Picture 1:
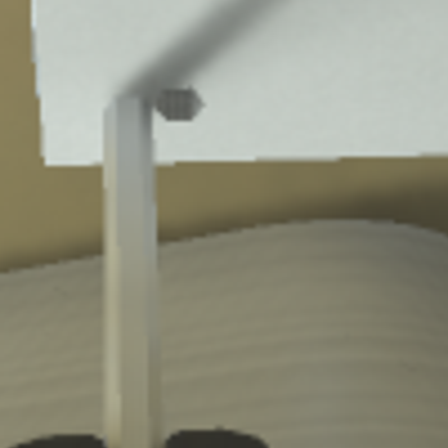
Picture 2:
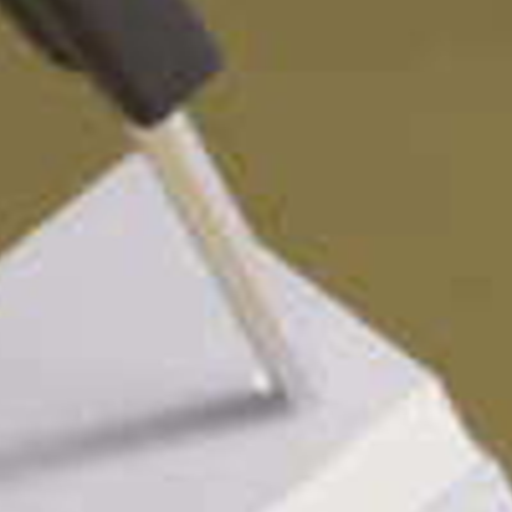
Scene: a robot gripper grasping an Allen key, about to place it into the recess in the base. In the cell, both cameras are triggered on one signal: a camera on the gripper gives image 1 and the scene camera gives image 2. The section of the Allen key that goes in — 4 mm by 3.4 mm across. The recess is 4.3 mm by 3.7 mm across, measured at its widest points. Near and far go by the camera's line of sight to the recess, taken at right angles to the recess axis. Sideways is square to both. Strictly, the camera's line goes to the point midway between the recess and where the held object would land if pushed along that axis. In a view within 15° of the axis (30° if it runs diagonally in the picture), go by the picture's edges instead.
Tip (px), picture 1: (127, 108)
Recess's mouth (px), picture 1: (179, 104)
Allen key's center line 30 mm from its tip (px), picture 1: (134, 415)
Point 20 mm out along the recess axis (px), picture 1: (188, 298)
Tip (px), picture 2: (309, 394)
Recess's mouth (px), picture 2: (278, 373)
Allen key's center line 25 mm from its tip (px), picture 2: (172, 150)
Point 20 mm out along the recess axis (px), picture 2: (169, 180)
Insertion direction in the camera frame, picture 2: [0.35, 0.63, 0.69]
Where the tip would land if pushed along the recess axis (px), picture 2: (309, 395)
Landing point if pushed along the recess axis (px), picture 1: (127, 107)

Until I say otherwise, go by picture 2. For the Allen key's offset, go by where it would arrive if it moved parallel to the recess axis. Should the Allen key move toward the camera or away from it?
away

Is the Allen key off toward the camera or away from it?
toward

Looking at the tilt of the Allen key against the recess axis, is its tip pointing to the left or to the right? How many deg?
0 degrees

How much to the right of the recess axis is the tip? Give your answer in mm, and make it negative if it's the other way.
1.2

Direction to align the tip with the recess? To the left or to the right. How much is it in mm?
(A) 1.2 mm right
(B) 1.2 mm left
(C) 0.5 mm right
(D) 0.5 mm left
B
